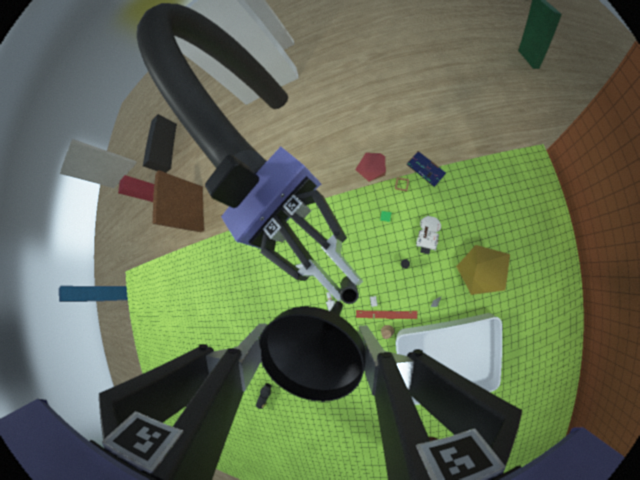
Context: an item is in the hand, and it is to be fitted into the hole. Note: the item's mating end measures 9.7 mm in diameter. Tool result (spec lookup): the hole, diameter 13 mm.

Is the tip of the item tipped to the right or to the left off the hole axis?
Right
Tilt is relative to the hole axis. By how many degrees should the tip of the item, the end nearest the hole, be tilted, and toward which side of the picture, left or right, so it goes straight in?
10.0° to the left
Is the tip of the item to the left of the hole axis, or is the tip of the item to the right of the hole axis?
Left
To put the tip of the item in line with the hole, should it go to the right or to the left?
Right
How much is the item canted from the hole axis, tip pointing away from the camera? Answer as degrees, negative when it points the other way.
-1.4
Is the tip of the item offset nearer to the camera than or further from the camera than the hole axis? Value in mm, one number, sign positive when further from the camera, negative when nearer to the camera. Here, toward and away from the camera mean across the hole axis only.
+5.2
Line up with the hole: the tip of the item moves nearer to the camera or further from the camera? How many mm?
5.2 mm nearer
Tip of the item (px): [338, 305]
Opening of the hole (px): [349, 295]
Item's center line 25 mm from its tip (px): [332, 318]
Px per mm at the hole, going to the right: 1.2
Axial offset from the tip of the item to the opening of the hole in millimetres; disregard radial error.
Unclear from this far: roughly 1 to 22 mm. A closer look would settle it.
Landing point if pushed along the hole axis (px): [339, 301]
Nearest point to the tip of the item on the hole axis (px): [349, 299]
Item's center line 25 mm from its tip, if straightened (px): [338, 317]
